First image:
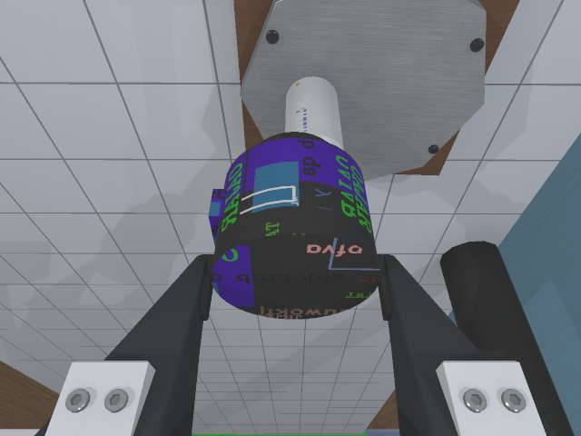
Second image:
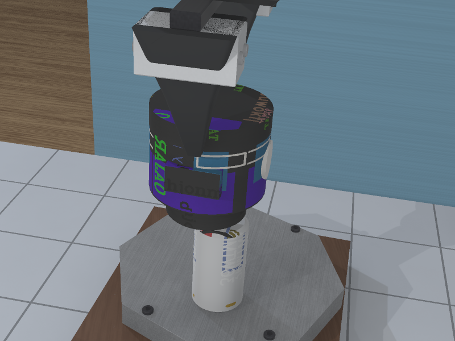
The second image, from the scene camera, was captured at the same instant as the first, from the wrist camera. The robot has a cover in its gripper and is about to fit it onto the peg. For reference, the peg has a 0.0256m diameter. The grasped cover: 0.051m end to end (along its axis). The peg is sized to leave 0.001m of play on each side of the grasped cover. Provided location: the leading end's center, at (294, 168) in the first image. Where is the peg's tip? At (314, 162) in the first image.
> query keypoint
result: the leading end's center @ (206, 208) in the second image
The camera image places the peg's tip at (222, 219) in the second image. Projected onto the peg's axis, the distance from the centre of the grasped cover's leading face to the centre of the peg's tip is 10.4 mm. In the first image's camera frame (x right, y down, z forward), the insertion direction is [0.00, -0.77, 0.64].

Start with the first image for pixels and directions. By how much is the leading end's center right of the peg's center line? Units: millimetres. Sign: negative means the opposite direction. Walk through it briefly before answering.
Leading end at (294, 168), peg at (314, 162)
Gap along the axis ≈ 10.4 mm
Pushed straight on, it lands at (294, 150)
Its miss has a component of 20.0 px left
Scale that way ≈ 2.4 px/mm
Offset = 20.0 / 2.4 = 8.3 mm
Answer: -8.3
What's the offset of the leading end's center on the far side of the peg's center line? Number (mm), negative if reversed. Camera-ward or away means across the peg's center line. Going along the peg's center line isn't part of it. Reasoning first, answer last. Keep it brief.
The first image: leading end at (294, 168), peg at (314, 162)
The second image: leading end at (206, 208), peg at (222, 219)
Let g be the gap along the axis, d the offset away from the first image's camera, and s the offset to the right in the first image
s ≈ -8.3 mm
In the first image it looks 2.0 mm out along the axis: 0.67 g + 0.74 d + 0.03 s = 2.0
In the second image it looks -7.4 mm across the axis (right is positive): 0.99 d + 0.12 s = -7.4
Solving: g = 10.5 mm, d = -6.5 mm
Answer: -6.5
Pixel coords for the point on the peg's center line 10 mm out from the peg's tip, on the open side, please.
(315, 178)
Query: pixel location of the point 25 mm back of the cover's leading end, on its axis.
(294, 217)
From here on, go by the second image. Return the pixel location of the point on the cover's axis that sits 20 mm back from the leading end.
(208, 169)
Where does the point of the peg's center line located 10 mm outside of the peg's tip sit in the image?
(223, 201)
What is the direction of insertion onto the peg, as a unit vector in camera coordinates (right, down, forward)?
[-0.06, 0.87, 0.49]
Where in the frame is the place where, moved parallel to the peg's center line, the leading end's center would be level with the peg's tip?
(205, 227)
